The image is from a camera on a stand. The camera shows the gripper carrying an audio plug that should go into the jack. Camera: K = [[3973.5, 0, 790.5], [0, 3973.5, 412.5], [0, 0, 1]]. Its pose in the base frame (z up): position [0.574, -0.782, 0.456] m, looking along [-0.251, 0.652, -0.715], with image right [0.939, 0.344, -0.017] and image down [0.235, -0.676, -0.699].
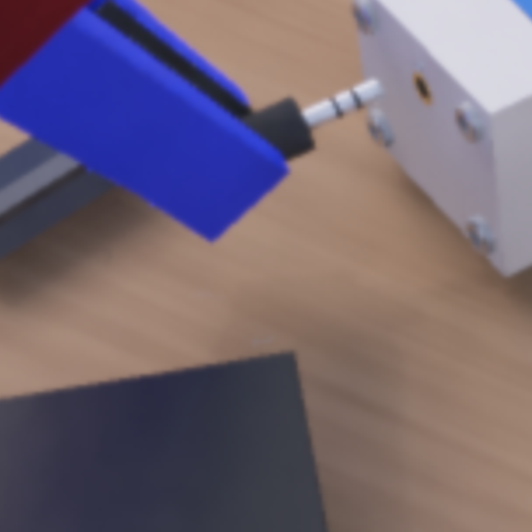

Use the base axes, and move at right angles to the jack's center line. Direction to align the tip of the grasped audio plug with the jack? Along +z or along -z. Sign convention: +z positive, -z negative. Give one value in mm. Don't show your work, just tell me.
+0.3
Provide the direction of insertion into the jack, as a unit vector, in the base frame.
[0.57, 0.82, 0.00]
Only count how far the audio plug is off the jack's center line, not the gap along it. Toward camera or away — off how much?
3.5 mm away from the camera.
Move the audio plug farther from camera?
No
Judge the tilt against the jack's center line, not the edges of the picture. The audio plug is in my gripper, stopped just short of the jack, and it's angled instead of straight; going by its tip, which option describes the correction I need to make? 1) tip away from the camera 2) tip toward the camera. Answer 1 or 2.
1
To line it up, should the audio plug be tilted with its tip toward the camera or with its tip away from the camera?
Tilt it 12° with its tip away from the camera.
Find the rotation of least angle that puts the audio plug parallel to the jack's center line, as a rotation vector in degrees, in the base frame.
[-7, 5, 9]
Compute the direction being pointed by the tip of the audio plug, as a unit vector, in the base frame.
[0.69, 0.71, 0.14]
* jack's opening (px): (422, 88)
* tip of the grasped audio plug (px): (381, 87)
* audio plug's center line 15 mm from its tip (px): (297, 125)
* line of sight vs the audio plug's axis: 82°
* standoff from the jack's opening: 5.2 mm
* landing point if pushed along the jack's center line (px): (408, 75)
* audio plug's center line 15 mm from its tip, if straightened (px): (301, 123)
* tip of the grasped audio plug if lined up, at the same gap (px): (395, 101)
